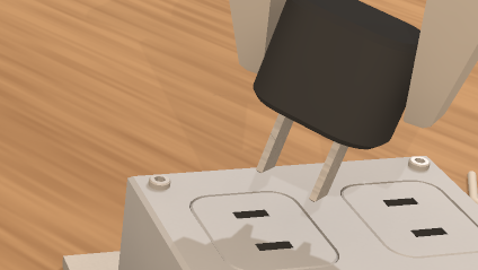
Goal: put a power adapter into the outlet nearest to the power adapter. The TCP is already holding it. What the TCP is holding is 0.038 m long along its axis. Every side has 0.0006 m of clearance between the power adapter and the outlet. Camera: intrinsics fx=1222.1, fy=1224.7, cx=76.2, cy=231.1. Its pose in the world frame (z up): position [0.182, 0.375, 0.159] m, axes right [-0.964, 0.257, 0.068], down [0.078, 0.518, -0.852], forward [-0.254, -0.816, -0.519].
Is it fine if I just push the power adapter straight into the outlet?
Not yet. Tilt the power adapter's upper end 12° left and 6° to the near side, pivoting on its leading end. Twist it 40° clockwise, as seen from its upper end. Move the power adapter 4.1 mm left and 4.8 mm to the near side. Then slide it straight in.
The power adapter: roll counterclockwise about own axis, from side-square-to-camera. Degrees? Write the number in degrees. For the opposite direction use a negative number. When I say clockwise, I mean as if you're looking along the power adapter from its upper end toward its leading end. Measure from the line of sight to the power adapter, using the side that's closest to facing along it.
-17
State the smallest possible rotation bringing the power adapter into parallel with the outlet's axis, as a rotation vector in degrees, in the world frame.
[0, 13, 0]
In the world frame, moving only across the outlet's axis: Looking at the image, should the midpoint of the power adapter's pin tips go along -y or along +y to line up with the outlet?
+y
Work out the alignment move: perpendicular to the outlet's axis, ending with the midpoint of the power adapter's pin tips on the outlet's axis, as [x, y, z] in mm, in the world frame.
[5.9, 2.4, 0.0]
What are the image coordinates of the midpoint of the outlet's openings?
(262, 229)
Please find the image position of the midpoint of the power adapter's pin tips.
(290, 183)
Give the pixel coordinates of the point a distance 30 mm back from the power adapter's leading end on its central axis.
(347, 50)
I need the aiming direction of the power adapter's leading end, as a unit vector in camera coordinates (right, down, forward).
[-0.29, 0.85, 0.45]
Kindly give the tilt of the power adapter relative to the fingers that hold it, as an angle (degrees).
13°
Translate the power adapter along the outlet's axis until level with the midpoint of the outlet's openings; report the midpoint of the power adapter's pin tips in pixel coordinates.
(283, 221)
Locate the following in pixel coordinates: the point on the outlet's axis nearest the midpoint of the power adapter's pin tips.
(269, 191)
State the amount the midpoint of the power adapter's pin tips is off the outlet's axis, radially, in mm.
6.3 mm
